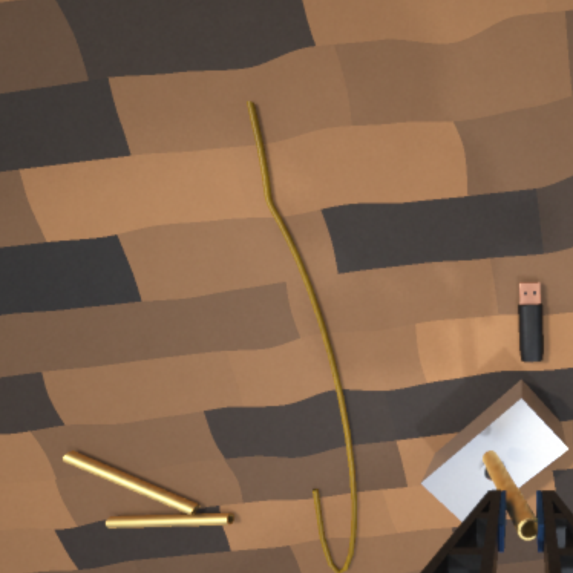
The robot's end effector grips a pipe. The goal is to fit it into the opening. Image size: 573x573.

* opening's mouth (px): [493, 472]
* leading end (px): [490, 458]
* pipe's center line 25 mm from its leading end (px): [499, 474]
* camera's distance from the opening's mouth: 24.4 cm
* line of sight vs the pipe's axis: 20°
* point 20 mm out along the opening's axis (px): [490, 490]
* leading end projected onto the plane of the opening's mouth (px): [492, 446]
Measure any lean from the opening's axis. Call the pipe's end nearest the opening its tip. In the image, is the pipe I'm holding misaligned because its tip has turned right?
No
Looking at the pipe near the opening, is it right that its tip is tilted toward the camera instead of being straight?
No
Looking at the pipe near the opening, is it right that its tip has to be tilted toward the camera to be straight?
Yes
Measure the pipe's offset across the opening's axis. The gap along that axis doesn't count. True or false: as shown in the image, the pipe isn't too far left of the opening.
False
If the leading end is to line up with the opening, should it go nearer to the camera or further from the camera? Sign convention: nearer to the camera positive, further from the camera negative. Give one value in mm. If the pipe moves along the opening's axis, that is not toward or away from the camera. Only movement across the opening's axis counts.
-15.6
